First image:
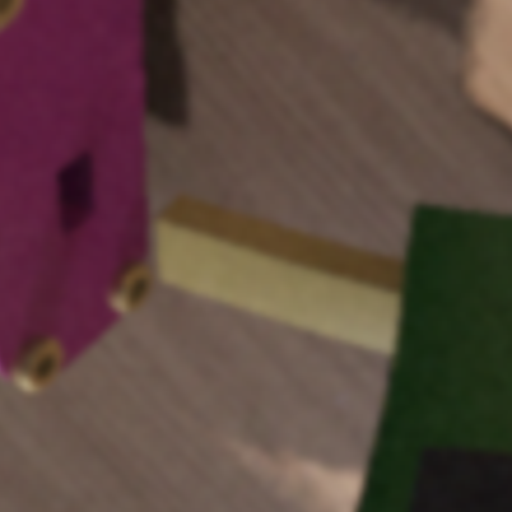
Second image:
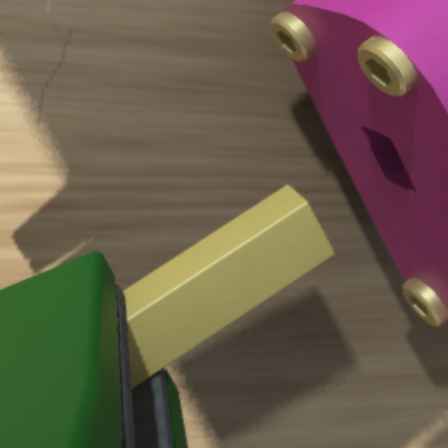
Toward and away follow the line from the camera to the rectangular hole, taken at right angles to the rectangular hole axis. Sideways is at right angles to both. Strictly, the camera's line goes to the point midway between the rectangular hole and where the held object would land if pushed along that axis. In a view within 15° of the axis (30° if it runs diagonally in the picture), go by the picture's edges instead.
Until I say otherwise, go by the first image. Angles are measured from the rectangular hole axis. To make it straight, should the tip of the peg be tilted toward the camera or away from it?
The tip should be tilted 4.8° away from the camera.

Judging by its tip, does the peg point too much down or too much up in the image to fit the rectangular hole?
down

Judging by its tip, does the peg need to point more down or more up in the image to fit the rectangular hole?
up

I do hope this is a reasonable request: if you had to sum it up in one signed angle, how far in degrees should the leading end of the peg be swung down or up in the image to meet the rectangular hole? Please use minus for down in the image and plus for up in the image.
+5.2°
